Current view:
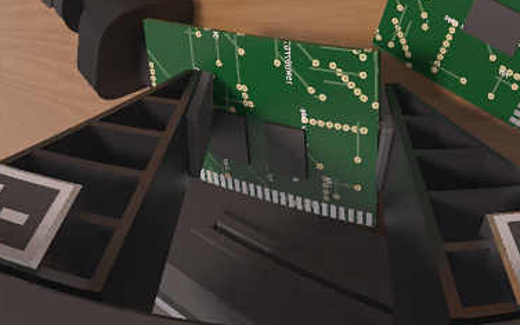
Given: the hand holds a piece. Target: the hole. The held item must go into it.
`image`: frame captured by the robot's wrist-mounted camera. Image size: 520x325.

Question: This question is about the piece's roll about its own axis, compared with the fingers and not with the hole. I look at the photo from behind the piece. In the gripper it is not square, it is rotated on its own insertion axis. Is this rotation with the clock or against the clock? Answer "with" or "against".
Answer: with

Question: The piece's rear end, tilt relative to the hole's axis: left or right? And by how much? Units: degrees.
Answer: 0°

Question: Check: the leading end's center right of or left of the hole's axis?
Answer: Left

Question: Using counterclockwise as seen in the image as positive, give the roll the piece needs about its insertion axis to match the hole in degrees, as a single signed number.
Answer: -11

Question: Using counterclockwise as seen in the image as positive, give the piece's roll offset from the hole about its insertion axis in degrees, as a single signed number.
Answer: 11

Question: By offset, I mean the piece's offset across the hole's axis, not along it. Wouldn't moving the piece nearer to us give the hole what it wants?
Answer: Yes

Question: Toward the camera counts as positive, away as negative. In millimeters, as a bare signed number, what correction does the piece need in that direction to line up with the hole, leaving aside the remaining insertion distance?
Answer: 4.9

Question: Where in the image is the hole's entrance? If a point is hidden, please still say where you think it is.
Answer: (295, 267)

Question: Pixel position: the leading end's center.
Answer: (261, 197)

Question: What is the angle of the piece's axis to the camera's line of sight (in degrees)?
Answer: 52°

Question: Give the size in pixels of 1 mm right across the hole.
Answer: 4.2

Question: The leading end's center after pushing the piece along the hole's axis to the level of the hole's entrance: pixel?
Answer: (267, 256)

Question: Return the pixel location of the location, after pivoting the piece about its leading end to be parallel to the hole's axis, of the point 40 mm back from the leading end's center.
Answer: (246, 38)
